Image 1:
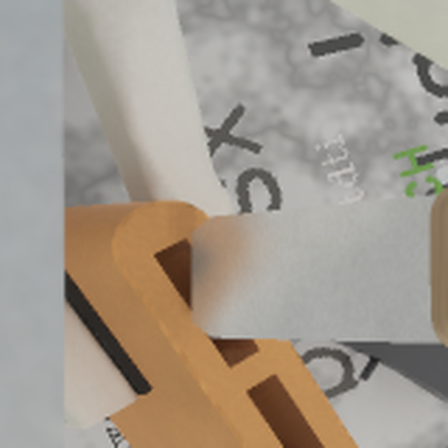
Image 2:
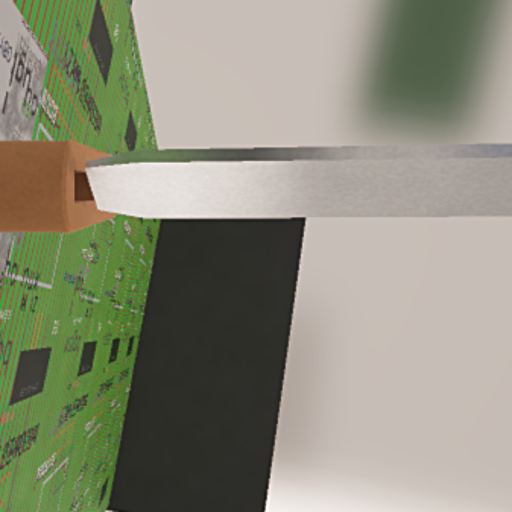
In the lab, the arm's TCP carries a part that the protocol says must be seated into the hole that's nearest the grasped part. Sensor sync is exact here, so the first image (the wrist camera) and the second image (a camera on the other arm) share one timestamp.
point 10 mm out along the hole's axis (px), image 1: (238, 305)
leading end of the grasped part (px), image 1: (196, 277)
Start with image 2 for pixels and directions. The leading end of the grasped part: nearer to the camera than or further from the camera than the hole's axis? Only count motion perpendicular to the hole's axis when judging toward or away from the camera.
nearer
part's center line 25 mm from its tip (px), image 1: (277, 275)
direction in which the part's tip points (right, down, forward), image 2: [-0.99, 0.01, 0.12]
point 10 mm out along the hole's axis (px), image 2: (145, 186)
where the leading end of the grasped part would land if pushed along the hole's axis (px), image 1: (190, 277)
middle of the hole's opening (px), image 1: (208, 304)
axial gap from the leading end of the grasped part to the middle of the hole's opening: 1.8 mm
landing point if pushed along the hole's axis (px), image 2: (80, 186)
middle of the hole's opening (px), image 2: (85, 186)
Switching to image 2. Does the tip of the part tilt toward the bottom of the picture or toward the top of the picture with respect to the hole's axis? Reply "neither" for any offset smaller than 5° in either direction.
neither
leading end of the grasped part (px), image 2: (92, 186)
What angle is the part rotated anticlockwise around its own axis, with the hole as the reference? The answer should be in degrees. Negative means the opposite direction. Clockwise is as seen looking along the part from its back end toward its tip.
-30
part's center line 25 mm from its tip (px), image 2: (251, 185)
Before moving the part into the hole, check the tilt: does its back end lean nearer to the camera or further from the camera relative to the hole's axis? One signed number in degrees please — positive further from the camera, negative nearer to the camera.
-1
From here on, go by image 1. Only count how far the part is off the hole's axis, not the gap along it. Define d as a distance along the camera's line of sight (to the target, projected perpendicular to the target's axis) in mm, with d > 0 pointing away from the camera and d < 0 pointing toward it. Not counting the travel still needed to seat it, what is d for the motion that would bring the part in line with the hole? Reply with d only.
2.6
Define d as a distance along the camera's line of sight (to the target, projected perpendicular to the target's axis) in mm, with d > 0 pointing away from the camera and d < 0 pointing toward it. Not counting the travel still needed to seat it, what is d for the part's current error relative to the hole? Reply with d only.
-2.6
